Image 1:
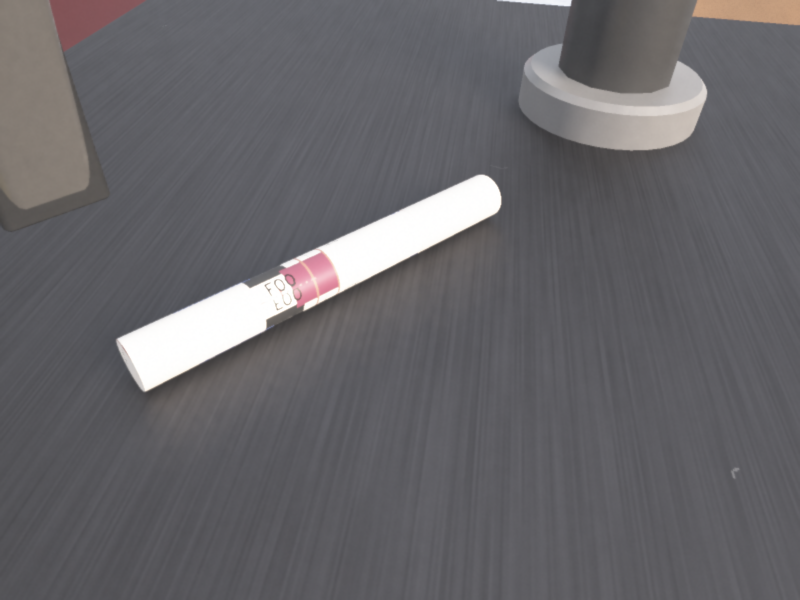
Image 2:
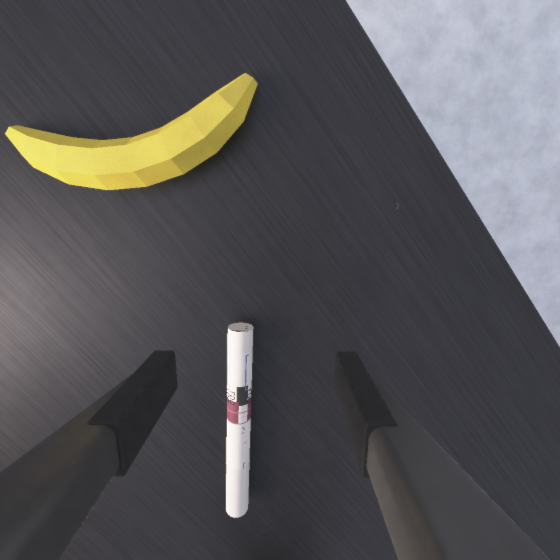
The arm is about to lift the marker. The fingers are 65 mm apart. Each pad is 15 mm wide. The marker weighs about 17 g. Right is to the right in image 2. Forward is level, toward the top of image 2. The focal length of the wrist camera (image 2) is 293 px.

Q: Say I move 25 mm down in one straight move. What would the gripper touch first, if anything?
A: Nothing

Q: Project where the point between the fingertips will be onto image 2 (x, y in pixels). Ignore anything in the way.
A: (259, 344)

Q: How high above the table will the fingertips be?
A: 48 mm

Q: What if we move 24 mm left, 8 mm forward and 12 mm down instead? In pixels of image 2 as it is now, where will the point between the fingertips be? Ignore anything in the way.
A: (204, 340)

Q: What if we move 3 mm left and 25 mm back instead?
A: (249, 423)

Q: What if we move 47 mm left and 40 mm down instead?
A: (176, 332)

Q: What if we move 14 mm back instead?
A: (256, 400)

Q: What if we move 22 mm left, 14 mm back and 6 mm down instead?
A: (206, 391)

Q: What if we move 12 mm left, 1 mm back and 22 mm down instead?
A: (235, 349)

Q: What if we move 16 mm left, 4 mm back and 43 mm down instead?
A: (233, 336)

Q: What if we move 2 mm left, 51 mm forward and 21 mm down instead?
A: (253, 240)
